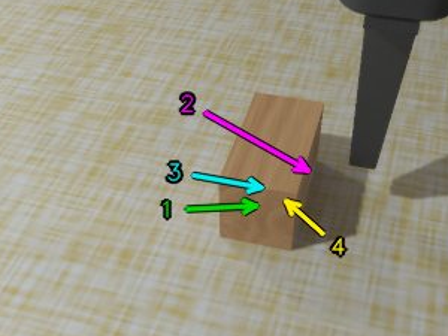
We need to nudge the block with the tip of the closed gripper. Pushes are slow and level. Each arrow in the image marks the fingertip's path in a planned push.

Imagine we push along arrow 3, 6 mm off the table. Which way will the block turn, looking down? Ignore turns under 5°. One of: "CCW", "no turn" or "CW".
no turn
